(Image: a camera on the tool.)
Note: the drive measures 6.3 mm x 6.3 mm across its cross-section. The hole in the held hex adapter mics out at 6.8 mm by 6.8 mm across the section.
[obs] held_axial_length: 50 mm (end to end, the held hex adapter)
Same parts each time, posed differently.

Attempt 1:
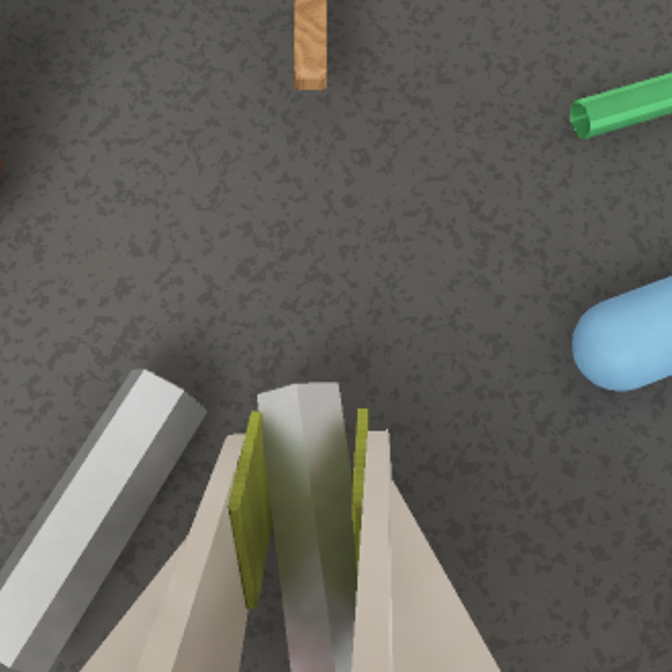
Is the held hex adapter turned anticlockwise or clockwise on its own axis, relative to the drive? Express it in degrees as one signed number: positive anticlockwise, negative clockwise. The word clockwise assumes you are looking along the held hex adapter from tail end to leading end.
+3
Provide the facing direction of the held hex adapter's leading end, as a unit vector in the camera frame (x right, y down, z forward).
[-0.15, -0.95, 0.27]

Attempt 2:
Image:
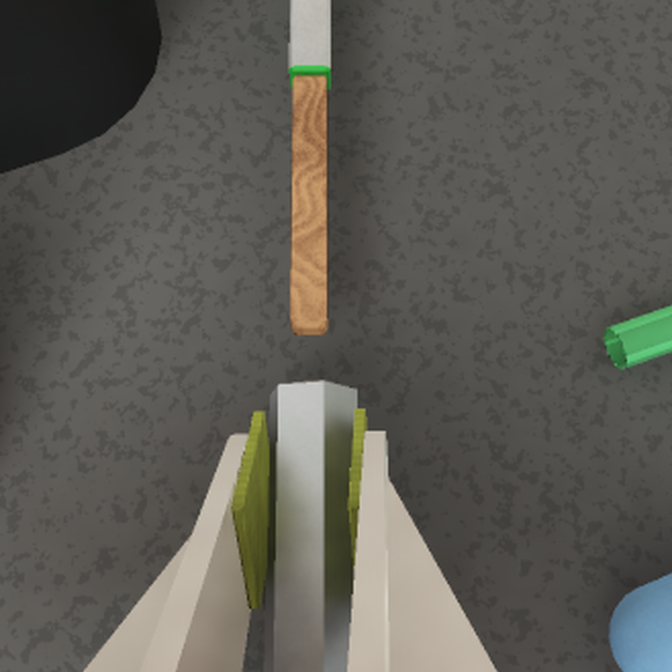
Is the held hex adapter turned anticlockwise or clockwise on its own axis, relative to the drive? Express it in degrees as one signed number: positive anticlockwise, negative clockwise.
-15
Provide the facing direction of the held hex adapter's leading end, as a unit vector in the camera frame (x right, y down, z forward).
[-0.01, -0.95, 0.32]

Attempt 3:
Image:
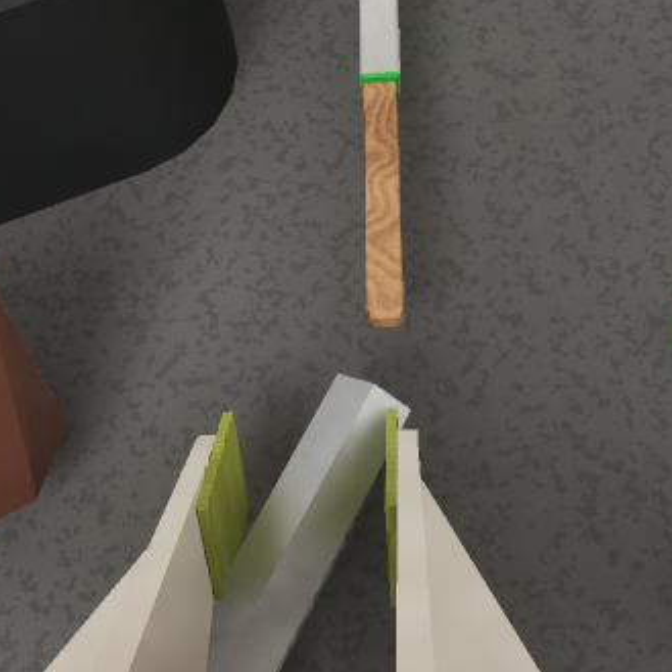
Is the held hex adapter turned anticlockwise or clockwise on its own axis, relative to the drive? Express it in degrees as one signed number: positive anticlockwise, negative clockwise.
-5
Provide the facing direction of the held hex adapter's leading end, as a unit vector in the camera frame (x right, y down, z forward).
[0.46, -0.82, 0.33]

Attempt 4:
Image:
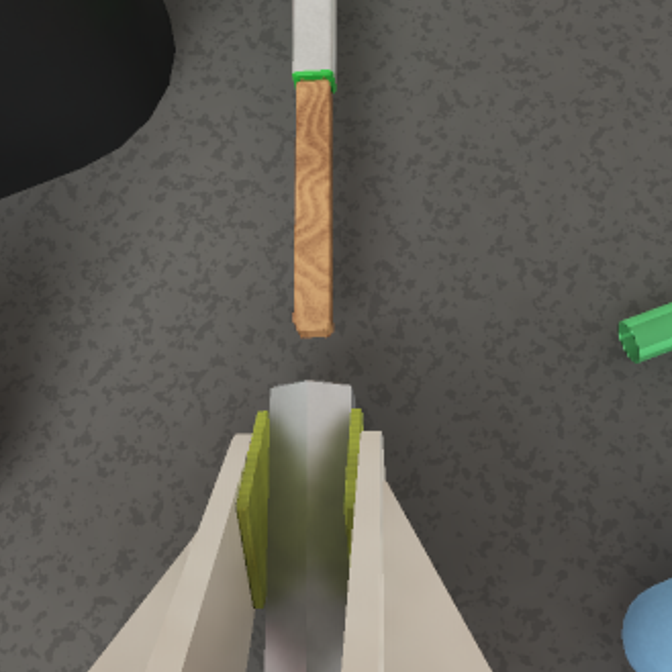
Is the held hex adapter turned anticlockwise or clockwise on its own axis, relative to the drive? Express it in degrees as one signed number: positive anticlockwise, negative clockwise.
0
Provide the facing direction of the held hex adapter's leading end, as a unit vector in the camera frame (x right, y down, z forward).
[-0.01, -0.95, 0.32]

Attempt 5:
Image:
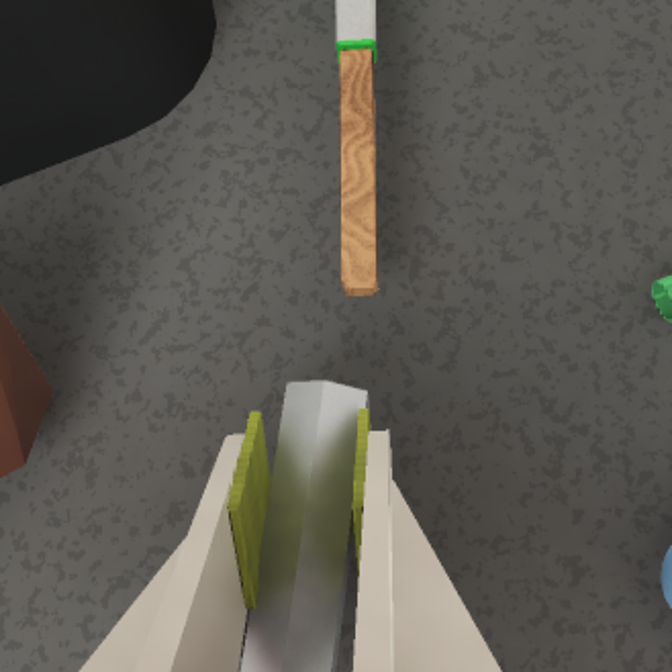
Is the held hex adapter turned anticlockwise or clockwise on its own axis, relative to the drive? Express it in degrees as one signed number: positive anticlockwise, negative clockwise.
0
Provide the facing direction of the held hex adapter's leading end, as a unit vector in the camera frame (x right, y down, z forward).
[0.13, -0.94, 0.31]
